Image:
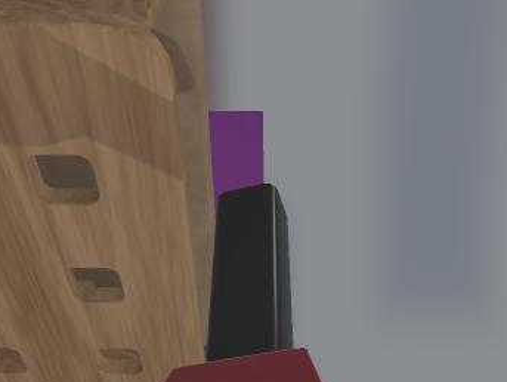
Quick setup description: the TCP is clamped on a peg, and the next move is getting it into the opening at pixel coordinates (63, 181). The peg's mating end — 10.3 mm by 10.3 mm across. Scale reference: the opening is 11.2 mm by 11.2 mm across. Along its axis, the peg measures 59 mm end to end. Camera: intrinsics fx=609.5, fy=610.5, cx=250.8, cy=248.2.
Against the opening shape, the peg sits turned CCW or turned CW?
CCW
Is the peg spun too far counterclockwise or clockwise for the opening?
Counterclockwise
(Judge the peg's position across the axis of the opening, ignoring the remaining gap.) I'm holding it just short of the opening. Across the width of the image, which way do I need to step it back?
To the left.
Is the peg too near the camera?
Yes
